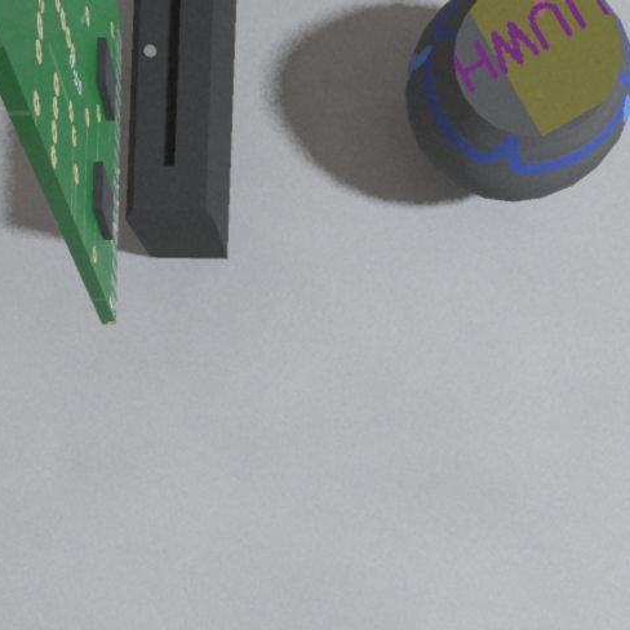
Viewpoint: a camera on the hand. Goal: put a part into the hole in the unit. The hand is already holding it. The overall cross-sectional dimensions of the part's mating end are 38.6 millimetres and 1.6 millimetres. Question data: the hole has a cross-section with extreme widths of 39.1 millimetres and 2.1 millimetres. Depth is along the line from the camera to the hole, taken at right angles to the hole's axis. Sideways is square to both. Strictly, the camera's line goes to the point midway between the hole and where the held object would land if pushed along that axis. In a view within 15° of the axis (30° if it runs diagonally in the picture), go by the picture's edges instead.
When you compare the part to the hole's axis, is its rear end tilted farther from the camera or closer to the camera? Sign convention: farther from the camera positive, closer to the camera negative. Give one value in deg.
9.5

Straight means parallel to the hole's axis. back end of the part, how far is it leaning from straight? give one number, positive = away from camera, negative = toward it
+9.5°

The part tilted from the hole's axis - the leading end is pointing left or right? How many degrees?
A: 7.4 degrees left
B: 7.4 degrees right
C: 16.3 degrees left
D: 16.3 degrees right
A

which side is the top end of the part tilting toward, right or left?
right

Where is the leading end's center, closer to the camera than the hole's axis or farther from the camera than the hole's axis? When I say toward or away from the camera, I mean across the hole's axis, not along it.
closer

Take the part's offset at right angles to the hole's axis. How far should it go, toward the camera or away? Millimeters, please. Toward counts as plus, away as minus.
-33.2 mm

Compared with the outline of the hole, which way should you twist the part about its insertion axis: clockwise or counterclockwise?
Twist it clockwise.

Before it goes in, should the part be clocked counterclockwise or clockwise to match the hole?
clockwise

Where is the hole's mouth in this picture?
[172, 51]

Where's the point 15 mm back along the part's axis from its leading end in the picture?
[90, 92]

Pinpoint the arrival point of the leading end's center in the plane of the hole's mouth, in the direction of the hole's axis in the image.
[168, 262]
